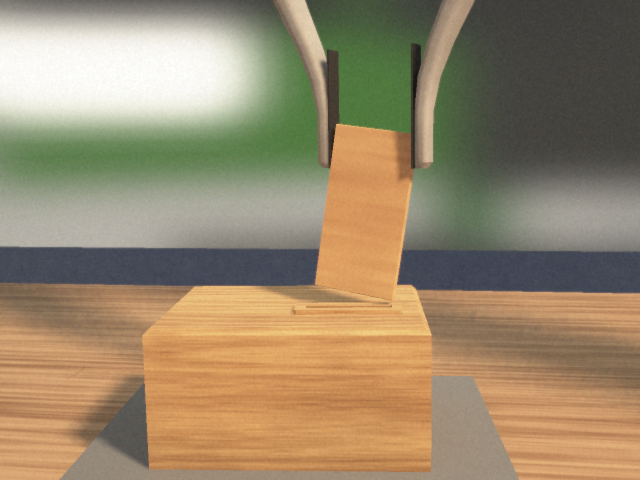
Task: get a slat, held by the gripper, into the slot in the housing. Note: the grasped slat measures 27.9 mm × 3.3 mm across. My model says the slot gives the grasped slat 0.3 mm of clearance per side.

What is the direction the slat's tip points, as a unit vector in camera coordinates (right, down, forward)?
[-0.13, 0.98, 0.14]
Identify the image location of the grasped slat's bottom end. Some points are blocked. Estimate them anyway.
[354, 292]
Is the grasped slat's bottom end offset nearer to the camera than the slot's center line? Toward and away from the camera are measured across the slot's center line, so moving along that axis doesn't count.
no
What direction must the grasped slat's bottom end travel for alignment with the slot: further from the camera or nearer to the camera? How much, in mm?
nearer, 7 mm
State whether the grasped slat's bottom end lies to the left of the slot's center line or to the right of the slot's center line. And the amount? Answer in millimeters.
right, 2 mm
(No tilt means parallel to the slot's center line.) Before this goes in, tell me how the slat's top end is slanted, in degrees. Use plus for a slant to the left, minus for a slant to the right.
-8°
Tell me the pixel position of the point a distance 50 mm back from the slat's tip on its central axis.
[374, 145]
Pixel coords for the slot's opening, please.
[348, 306]
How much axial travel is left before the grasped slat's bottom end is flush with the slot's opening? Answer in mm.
3 mm
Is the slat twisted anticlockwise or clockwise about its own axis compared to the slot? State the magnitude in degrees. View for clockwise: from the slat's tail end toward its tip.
clockwise, 18°
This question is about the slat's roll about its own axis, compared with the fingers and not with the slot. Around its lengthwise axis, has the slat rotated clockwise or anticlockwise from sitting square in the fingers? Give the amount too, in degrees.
anticlockwise, 6°
